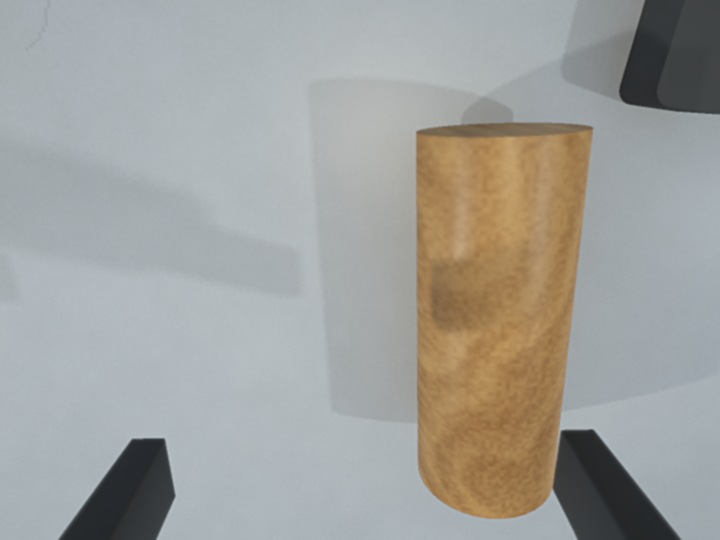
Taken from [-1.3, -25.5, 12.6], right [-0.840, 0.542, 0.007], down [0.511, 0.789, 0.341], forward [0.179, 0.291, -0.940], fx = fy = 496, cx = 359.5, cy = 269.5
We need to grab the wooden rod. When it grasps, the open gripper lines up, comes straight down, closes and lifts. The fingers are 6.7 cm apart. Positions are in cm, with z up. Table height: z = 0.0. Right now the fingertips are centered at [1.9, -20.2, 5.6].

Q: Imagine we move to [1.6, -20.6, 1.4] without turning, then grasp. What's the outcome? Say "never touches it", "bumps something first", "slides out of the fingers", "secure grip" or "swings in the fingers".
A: bumps something first
